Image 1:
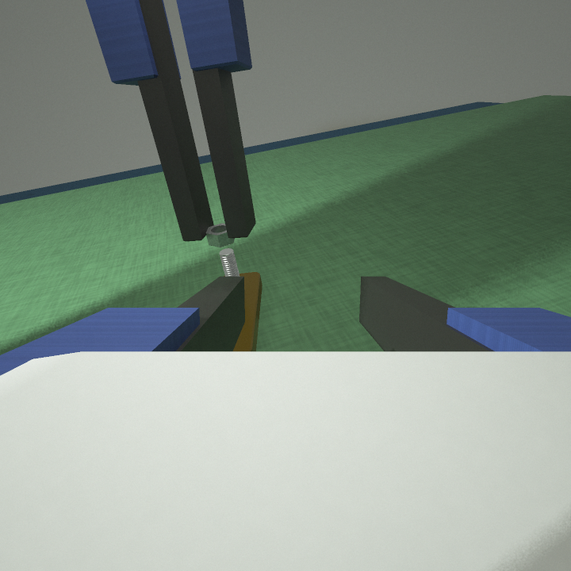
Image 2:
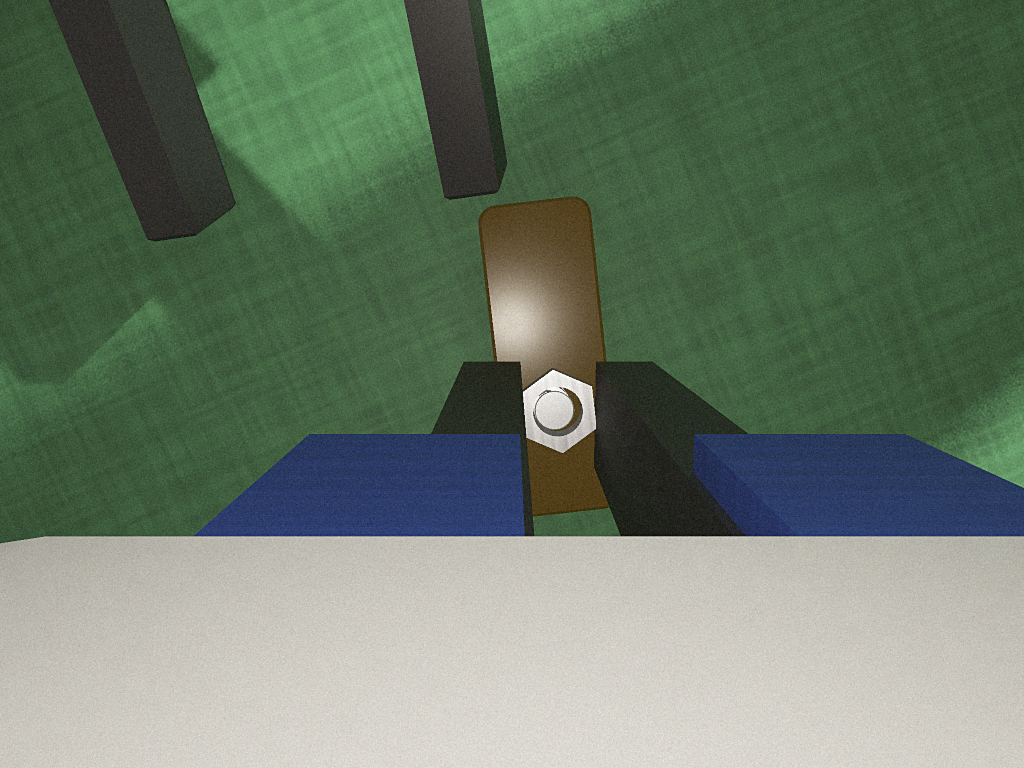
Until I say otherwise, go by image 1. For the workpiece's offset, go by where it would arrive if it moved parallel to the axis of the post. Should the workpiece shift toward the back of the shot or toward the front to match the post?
Toward the back
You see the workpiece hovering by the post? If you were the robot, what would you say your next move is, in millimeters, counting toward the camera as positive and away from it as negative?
-1.6 mm
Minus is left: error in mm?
-0.7 mm
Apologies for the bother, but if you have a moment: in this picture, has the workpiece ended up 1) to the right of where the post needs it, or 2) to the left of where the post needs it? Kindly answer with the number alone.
2
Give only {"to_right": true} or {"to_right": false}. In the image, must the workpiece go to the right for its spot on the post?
{"to_right": true}
